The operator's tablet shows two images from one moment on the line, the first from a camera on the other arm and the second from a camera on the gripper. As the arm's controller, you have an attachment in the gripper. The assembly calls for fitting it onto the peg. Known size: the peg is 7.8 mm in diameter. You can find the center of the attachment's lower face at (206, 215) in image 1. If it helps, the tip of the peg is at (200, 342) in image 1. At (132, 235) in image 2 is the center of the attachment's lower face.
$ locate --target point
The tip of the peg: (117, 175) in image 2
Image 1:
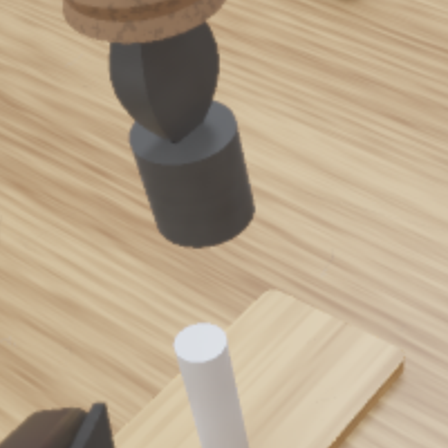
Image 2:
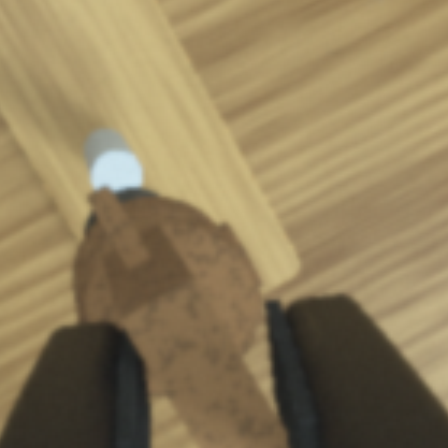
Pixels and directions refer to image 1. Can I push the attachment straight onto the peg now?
No. Swing the attachment's rear end 3 degrees to the right, pivoting on its leading end. Shift the attachment 4.6 mm to the left and 1.5 mm nearer to the camera. Then guide it straight on.
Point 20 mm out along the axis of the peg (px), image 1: (175, 240)
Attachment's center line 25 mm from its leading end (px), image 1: (159, 45)
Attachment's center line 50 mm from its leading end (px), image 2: (174, 316)
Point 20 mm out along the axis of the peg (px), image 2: (127, 198)
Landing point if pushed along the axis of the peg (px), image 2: (120, 206)
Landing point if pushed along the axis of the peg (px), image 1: (229, 329)
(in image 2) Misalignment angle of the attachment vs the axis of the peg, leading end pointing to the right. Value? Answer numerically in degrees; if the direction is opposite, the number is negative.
0
